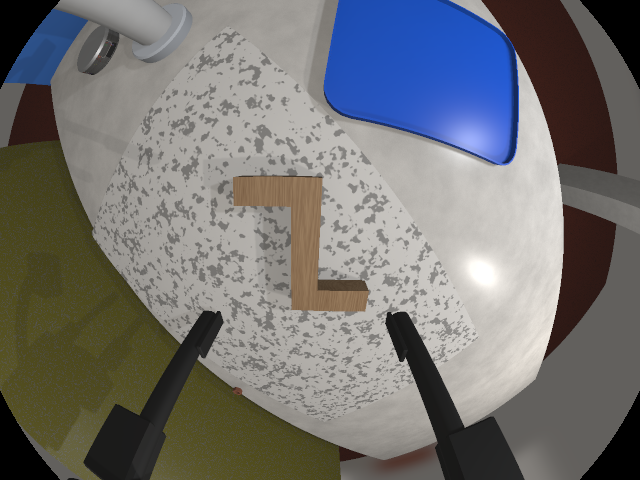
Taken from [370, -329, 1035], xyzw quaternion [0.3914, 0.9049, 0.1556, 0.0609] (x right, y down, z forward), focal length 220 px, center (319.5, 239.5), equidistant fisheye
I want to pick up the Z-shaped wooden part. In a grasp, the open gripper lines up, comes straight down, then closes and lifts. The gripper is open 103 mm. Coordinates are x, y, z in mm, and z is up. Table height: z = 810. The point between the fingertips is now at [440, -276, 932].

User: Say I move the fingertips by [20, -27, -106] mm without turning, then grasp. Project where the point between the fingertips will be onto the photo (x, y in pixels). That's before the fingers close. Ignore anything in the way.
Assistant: [276, 249]

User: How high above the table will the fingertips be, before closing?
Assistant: 16 mm

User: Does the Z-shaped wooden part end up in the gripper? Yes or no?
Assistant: Yes

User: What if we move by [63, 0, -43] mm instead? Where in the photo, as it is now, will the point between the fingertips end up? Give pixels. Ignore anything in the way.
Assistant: [258, 327]

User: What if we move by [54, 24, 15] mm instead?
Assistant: [277, 389]
